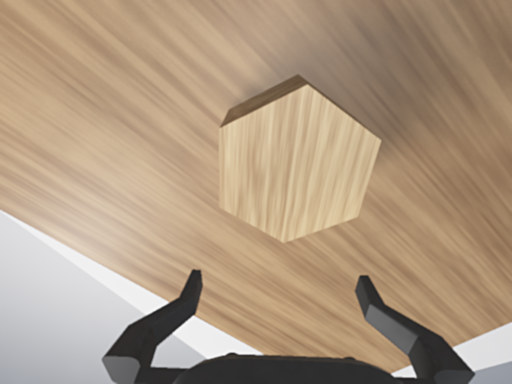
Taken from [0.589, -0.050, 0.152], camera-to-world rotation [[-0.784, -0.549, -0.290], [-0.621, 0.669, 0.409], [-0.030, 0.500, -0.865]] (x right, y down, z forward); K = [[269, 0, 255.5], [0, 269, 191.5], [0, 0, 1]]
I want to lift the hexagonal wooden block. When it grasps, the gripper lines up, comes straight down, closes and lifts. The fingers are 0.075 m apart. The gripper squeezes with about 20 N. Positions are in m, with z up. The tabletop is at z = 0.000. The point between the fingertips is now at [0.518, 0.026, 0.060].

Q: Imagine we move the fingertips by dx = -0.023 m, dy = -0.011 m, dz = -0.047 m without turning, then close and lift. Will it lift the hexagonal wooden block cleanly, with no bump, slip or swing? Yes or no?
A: No

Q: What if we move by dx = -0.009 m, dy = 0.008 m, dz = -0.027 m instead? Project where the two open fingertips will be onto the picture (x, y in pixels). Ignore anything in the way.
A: [217, 257] and [343, 261]

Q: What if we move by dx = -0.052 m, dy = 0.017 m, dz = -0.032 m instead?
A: [262, 290] and [374, 294]
